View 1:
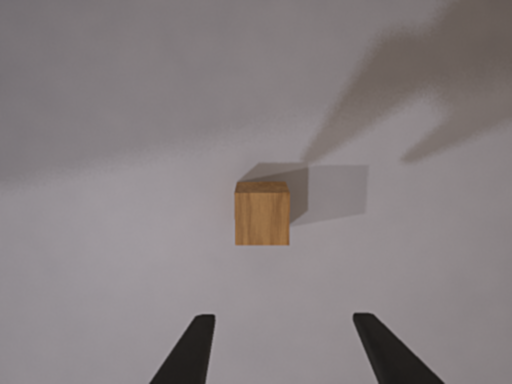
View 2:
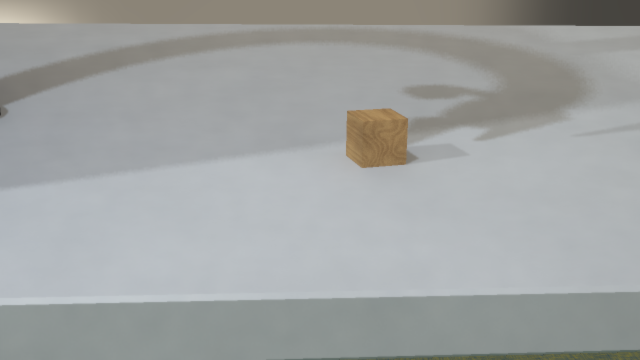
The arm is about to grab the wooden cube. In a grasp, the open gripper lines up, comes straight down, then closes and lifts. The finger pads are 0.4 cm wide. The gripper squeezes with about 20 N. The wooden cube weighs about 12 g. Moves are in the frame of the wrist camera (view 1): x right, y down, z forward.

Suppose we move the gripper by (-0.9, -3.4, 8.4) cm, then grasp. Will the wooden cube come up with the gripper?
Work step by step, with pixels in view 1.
Open fingertips: (215, 206) and (297, 205)
Their height above the table: 0.7 cm
Way in: clear.
The fingers overlap it by 2.1 cm from their tips.
Width at the pads: 2.7 cm
Once gripped, the pads press on it head-on.
Weight: about 12 g
Center of mass: (261, 211), 0.1 cm horizontally from the middle of where it's gripped
The pads can hold that.
Answer: Yes
